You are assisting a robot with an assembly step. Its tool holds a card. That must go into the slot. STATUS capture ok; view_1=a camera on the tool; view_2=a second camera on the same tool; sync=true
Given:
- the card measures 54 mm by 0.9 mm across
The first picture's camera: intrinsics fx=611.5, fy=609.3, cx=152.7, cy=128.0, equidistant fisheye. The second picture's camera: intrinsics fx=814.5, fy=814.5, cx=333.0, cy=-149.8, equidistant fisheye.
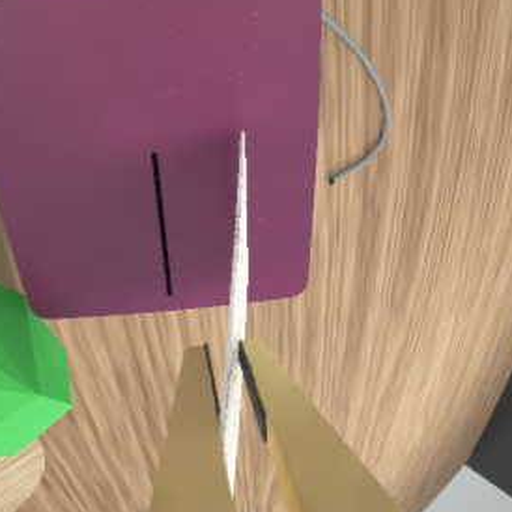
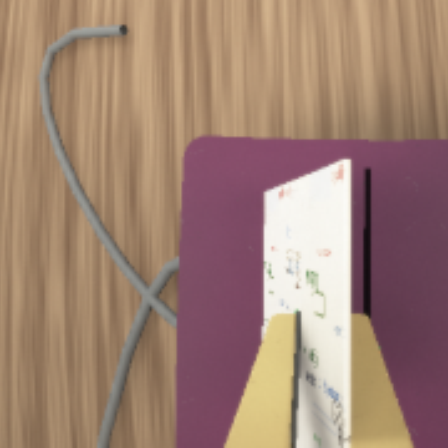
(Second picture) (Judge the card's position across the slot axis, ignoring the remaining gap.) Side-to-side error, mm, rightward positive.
-24 mm
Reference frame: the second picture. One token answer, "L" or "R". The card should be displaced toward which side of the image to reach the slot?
R
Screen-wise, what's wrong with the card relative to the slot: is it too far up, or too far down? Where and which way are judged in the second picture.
It's too far down on the screen.
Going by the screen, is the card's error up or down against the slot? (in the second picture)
The error is down on the screen.
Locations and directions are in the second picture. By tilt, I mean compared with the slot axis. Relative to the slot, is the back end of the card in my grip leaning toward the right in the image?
Yes
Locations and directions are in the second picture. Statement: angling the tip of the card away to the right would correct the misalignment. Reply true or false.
true
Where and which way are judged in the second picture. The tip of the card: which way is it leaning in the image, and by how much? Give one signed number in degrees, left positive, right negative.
10°
